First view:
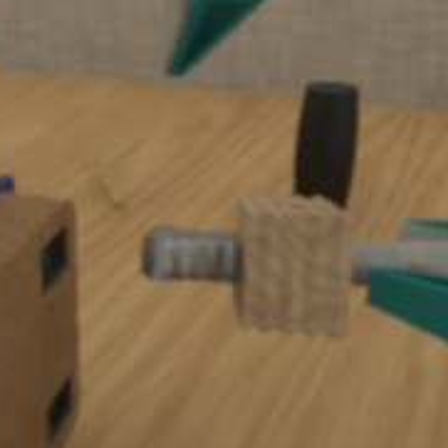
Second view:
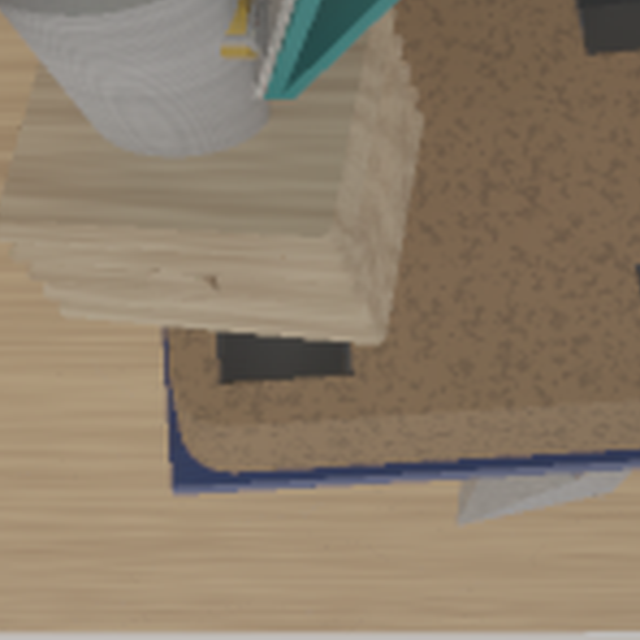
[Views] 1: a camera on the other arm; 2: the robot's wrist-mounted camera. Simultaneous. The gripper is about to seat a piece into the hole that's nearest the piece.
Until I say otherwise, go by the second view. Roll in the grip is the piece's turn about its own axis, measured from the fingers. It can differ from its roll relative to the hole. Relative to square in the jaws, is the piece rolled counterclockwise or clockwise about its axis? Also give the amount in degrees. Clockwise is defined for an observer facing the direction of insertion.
16° clockwise

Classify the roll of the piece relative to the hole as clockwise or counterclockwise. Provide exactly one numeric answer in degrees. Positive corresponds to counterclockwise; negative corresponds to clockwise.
-16

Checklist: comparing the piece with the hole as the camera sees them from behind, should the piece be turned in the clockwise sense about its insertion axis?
No

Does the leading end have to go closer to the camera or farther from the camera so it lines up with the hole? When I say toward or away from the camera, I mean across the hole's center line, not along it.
Farther

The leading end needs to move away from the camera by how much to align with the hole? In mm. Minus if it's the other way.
+7.0

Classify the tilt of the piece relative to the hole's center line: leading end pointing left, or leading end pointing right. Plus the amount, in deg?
12° right

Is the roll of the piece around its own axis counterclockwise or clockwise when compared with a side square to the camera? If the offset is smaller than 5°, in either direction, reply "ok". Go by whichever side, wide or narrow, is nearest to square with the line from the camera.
Clockwise
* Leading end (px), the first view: [142, 251]
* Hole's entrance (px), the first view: [55, 259]
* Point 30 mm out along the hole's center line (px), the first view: [151, 274]
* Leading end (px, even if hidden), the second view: [282, 301]
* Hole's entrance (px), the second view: [281, 335]
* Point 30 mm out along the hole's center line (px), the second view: [280, 250]
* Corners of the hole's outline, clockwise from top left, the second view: [219, 303], [337, 293], [347, 369], [225, 378]
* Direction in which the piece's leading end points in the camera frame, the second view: [0.41, 0.40, 0.82]
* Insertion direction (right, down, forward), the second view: [0.20, 0.43, 0.88]
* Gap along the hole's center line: 27.3 mm
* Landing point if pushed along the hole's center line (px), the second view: [283, 375]
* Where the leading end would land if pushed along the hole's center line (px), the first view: [54, 238]
